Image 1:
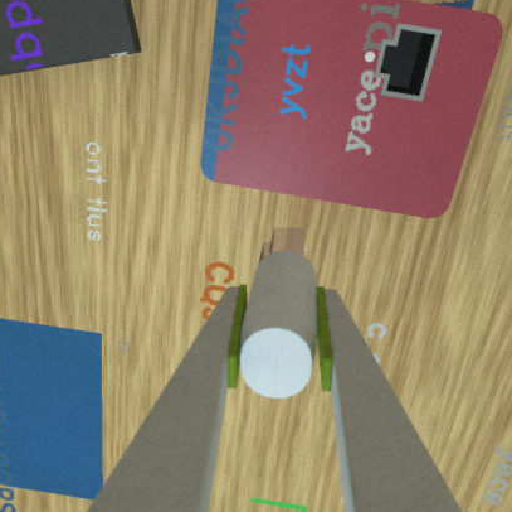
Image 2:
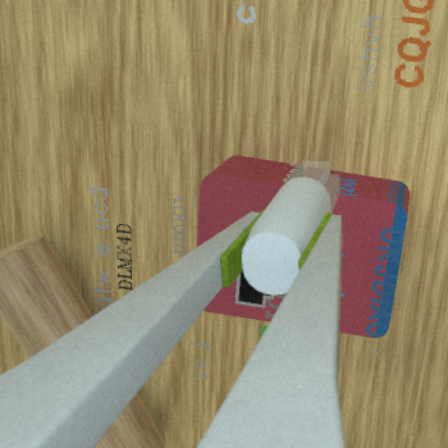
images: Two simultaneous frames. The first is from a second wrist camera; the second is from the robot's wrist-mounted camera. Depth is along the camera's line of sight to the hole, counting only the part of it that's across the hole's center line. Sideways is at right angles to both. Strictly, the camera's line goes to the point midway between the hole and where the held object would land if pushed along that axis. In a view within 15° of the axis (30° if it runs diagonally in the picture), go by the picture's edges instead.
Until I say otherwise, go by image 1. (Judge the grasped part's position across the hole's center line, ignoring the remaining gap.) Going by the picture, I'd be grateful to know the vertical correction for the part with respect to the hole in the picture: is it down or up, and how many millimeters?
Up, 37.1 mm
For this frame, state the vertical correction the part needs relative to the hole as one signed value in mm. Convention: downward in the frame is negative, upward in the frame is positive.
+37.1 mm
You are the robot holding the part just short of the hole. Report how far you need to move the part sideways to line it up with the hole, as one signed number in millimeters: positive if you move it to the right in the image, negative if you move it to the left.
+23.5 mm
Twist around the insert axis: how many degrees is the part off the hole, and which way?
8°, counterclockwise
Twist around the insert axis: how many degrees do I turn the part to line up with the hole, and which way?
8°, clockwise
